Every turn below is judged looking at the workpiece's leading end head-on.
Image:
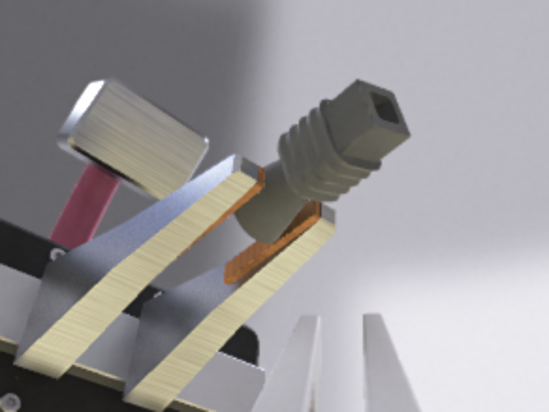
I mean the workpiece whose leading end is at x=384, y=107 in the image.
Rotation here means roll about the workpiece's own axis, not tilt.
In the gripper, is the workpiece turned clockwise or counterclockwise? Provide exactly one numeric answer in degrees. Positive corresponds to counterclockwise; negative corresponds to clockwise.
23

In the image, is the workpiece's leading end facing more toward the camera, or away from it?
Toward
